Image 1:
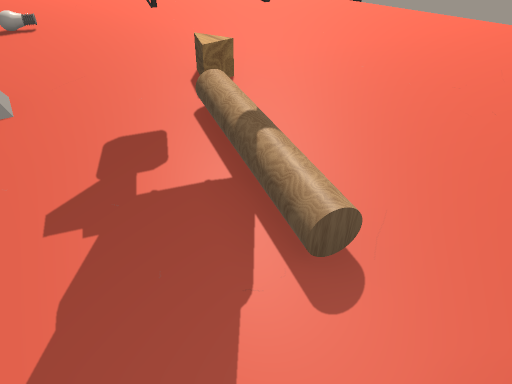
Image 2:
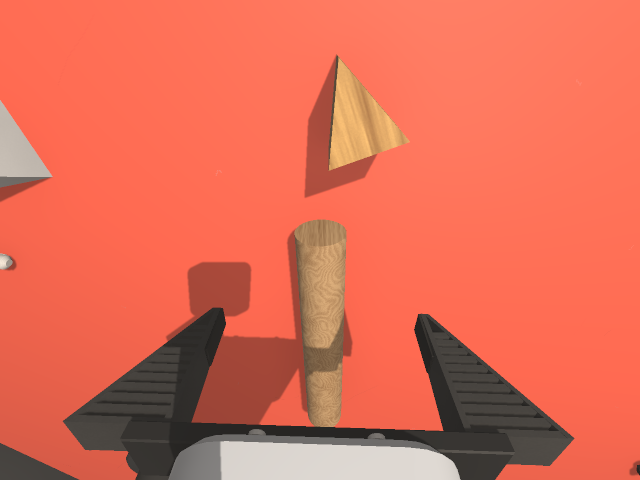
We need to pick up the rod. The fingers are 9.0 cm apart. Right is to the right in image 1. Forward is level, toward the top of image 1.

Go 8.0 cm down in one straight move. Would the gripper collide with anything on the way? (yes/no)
no
